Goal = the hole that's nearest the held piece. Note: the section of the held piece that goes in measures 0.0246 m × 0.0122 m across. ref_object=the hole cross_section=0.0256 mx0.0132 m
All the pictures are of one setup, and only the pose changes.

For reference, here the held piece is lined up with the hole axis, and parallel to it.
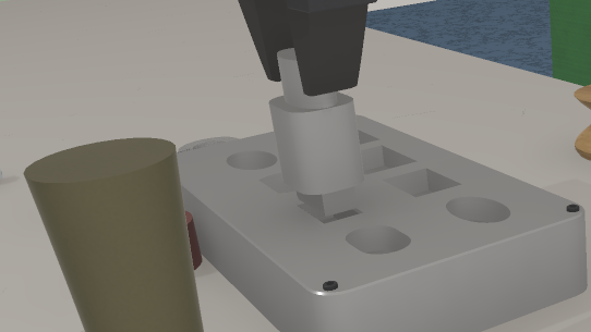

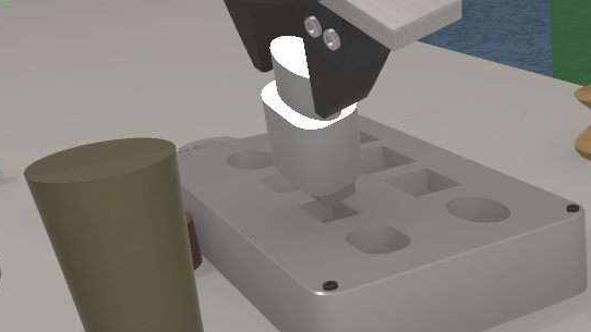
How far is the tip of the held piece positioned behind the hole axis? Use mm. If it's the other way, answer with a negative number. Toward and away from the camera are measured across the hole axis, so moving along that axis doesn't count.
1
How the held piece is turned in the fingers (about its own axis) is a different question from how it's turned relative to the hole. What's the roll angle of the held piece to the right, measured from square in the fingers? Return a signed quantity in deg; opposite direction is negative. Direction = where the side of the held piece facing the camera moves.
0
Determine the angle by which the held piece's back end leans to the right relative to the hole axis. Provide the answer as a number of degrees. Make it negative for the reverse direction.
2
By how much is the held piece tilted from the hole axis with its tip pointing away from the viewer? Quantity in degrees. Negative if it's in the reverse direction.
24
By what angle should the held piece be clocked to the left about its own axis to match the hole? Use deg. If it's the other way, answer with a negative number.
11
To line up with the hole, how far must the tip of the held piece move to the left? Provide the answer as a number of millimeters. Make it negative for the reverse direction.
-1
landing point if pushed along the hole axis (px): (323, 207)
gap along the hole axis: 8 mm

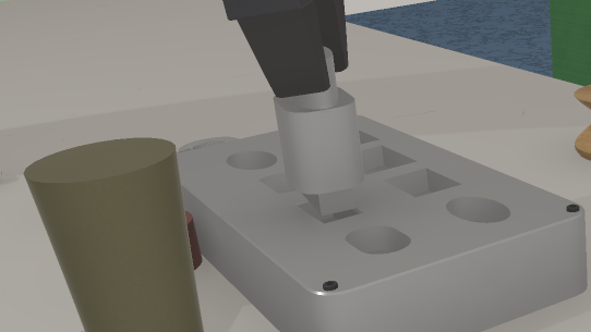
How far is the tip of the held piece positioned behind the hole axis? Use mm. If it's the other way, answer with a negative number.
0
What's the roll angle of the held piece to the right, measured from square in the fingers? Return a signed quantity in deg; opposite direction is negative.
29
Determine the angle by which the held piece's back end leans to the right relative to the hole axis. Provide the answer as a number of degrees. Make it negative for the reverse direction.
1
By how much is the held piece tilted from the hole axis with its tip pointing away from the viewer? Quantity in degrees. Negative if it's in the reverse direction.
2
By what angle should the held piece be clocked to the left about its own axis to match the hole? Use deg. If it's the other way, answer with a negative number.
-7
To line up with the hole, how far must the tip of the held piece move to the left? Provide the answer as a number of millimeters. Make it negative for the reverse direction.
0
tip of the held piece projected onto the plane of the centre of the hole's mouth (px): (329, 208)
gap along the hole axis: 3 mm

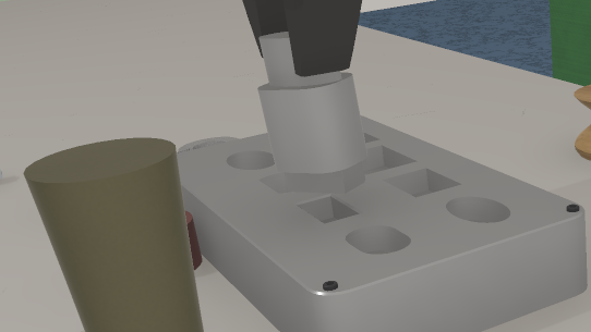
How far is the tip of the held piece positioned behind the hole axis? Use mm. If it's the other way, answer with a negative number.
-2
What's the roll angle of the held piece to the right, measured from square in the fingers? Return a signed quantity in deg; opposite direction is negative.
30
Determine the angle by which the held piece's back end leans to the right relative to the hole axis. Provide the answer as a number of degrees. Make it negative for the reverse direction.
-3
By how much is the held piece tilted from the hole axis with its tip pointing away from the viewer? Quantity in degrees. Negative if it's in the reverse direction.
-2
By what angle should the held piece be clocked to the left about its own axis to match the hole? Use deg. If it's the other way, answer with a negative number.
30
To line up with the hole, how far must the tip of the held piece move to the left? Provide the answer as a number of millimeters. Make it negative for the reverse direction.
1
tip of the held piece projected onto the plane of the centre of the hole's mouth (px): (330, 209)
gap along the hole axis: 8 mm

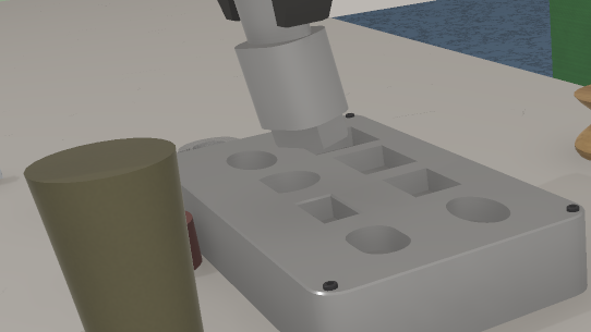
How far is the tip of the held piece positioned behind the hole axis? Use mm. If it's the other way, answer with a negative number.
6
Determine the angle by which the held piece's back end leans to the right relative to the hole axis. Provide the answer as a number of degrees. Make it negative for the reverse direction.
-8
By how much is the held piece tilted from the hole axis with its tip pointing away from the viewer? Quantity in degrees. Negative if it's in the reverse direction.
0
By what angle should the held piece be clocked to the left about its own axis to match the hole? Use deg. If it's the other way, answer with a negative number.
20
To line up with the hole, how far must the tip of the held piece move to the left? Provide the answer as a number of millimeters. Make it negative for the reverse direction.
-2
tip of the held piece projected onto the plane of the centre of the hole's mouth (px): (322, 202)
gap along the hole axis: 22 mm

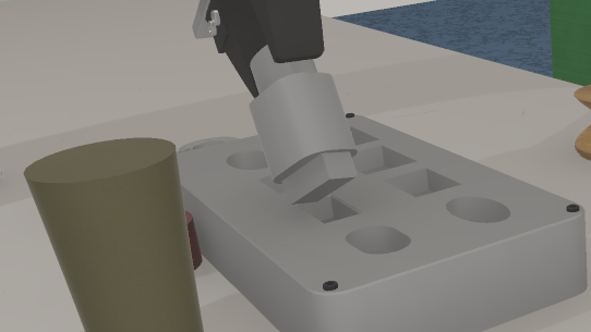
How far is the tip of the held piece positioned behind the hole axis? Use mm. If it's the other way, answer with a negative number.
-5
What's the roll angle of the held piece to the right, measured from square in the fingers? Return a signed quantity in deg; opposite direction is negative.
20
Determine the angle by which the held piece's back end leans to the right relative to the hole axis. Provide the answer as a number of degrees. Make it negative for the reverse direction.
-9
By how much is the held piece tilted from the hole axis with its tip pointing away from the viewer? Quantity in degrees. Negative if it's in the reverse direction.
-33
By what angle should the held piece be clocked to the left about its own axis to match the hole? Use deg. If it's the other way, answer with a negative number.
20
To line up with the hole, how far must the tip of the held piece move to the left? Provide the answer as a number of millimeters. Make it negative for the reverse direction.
-1
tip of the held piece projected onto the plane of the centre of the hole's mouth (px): (326, 213)
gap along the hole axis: 8 mm

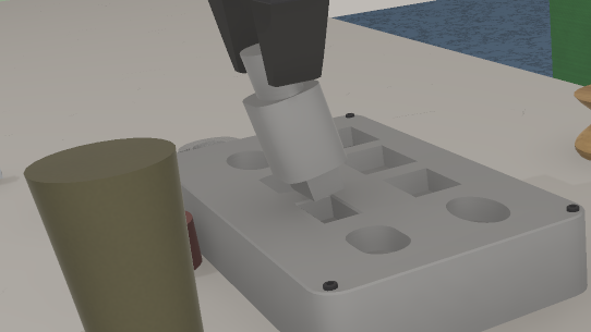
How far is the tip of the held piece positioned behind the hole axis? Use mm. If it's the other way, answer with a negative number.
9
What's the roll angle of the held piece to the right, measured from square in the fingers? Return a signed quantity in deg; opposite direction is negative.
-2
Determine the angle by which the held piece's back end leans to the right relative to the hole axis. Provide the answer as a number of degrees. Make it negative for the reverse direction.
-12
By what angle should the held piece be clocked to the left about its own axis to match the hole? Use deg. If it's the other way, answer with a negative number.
-2
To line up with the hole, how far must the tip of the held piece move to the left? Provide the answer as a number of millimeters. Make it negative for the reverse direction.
-2
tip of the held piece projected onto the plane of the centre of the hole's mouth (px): (320, 200)
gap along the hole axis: 4 mm
